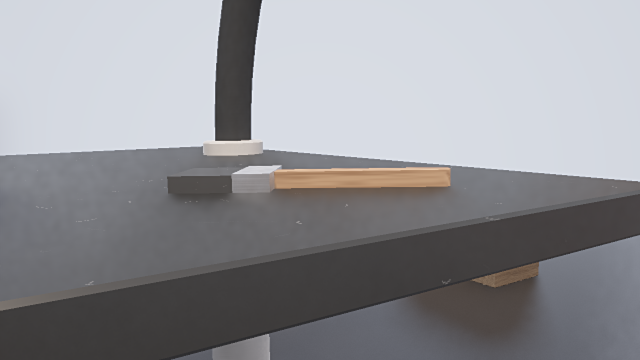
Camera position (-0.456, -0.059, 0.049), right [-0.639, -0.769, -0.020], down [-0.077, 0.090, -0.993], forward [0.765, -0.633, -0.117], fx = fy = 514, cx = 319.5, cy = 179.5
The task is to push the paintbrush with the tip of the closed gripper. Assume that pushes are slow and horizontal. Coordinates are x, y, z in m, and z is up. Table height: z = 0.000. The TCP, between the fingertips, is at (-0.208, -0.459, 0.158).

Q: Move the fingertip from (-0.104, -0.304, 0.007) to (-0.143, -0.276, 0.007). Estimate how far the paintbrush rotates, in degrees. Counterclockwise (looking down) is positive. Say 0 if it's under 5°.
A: 0
